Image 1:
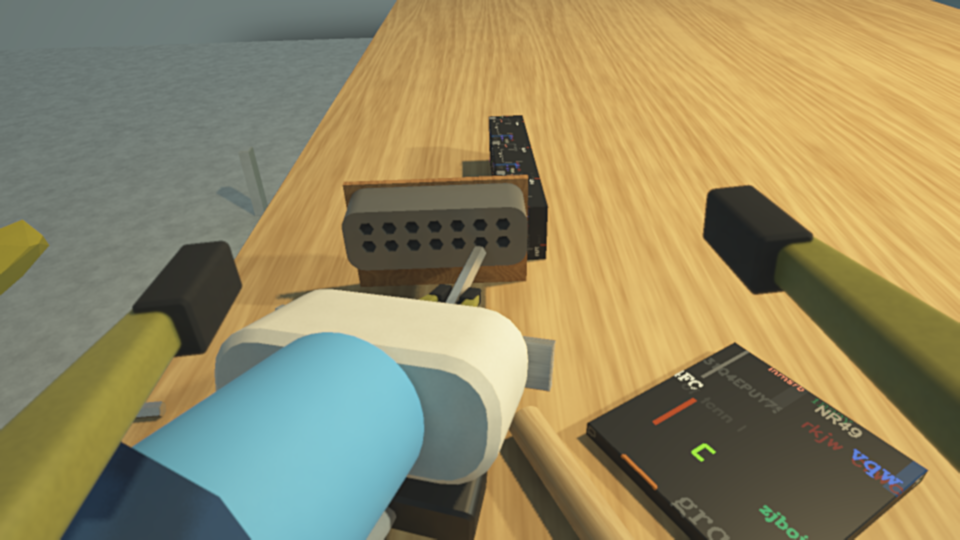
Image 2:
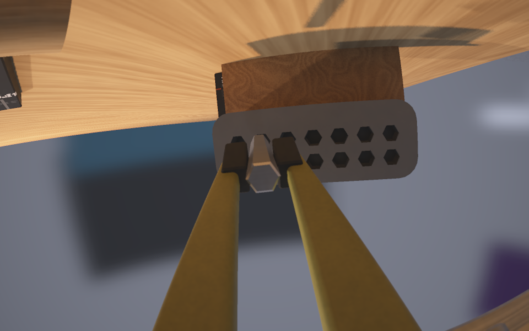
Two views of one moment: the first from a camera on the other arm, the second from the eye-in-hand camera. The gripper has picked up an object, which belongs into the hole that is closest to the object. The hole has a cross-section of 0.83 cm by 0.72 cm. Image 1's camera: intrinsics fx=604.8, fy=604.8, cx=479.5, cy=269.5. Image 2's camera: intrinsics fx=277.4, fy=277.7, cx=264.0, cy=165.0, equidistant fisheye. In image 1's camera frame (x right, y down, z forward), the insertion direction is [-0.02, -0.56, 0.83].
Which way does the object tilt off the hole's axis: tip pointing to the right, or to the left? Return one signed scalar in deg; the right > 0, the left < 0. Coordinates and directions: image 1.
14.9

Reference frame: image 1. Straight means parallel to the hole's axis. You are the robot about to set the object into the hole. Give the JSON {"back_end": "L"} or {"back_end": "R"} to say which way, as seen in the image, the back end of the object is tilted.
{"back_end": "L"}

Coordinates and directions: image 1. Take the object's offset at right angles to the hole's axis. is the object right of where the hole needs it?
no

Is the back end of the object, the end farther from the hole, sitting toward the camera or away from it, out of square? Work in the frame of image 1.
Toward the camera

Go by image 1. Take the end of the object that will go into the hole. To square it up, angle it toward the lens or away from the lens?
Toward the lens

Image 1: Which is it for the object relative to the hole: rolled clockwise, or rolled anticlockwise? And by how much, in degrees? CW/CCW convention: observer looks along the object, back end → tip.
0.0 degrees

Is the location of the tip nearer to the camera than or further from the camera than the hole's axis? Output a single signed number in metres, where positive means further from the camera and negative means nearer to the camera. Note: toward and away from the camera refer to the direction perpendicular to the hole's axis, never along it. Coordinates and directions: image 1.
0.0004
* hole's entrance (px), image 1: (480, 242)
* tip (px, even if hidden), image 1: (479, 251)
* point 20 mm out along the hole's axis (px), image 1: (481, 263)
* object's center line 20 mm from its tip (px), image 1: (469, 271)
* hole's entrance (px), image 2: (262, 141)
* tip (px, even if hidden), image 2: (259, 142)
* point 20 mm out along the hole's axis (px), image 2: (250, 146)
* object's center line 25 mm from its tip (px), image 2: (260, 151)
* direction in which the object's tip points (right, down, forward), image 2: [-0.03, -0.20, 0.98]
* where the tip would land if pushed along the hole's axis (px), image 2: (263, 140)
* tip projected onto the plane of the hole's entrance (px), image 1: (479, 243)

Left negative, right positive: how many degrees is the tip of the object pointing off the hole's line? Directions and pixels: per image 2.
-15.1°

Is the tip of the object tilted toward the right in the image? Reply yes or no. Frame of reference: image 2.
no

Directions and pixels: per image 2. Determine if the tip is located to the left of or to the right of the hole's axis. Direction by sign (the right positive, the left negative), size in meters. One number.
0.0009

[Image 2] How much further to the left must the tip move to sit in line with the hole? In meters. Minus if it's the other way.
0.0009
